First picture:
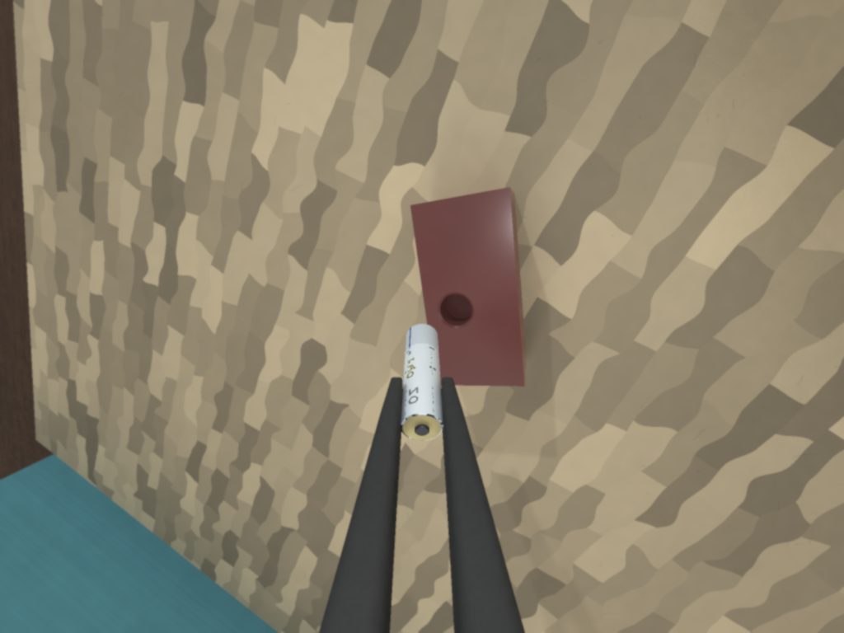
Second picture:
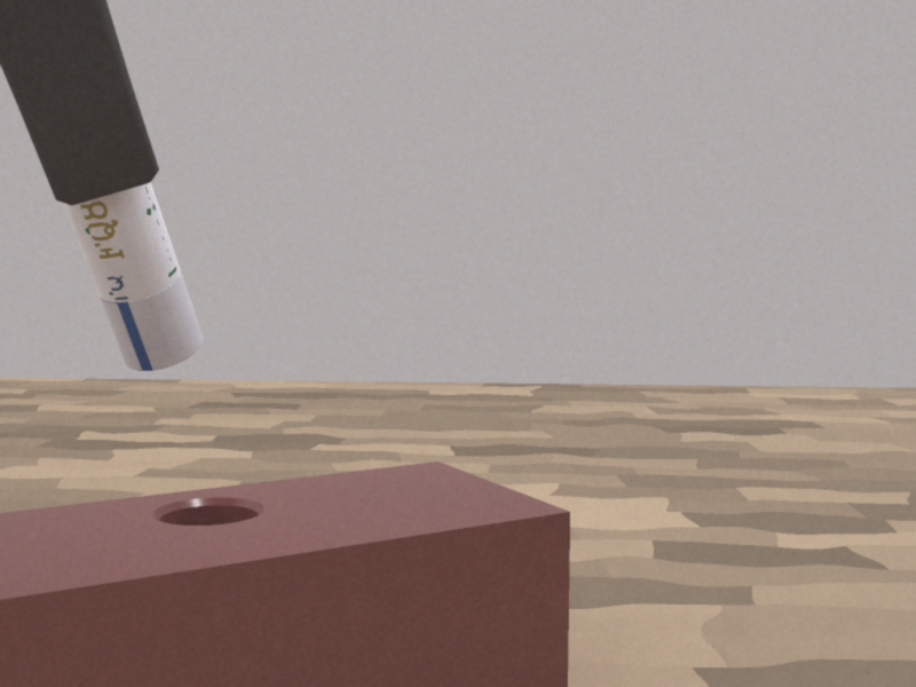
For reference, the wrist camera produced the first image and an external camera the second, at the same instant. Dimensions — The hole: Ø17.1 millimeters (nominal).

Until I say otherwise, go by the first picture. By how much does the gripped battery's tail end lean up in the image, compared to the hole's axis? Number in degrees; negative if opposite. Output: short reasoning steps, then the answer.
Tip at (421, 336)
50 mm back along its center line: (421, 428)
If it were straight, that would be at (373, 385)
The difference has a component of 42.8 px down in the image
At about 2.72 px/mm, that's 42.8 / 2.72 = 15.7 mm
Its tail end leans asin(15.7 / 50) = 18° that way, so its tip points up in the image
So: -18
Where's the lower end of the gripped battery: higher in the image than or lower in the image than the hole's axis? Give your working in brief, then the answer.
Tip at (421, 336), hole at (455, 310)
Gap along the axis ≈ 27.6 mm
Pushed straight in, it lands at (438, 319)
Its miss has a component of 10.6 px down in the image
Scale that way ≈ 1.83 px/mm
Offset = 10.6 / 1.83 = 5.8 mm
So: Lower
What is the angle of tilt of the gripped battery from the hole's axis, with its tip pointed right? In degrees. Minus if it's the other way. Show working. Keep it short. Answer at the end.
Tip at (421, 336)
50 mm back along its center line: (421, 428)
If it were straight, that would be at (373, 385)
The difference has a component of 43.0 px right
At about 2.9 px/mm, that's 43.0 / 2.9 = 14.8 mm
Its tail end leans asin(14.8 / 50) = 17° that way, so its tip points left
So: -17
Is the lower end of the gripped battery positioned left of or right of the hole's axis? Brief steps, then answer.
Tip at (421, 336), hole at (455, 310)
Gap along the axis ≈ 27.6 mm
Pushed straight in, it lands at (438, 319)
Its miss has a component of 17.0 px left
Scale that way ≈ 1.86 px/mm
Offset = 17.0 / 1.86 = 9.1 mm
So: Left
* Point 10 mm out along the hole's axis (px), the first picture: (450, 315)
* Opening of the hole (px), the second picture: (209, 510)
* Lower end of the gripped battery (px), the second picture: (164, 351)
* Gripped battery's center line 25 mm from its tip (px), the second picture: (119, 224)
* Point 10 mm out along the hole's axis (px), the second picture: (207, 455)
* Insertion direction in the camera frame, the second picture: [0.00, 0.99, 0.11]
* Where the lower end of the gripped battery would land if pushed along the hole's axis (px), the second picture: (168, 501)
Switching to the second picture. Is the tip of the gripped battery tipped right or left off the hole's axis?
Right
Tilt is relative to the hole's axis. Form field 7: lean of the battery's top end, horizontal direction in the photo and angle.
Left, 16°
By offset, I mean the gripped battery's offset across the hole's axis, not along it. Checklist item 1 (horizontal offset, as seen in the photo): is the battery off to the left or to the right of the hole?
Left
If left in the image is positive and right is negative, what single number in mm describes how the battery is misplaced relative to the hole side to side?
+7.0 mm
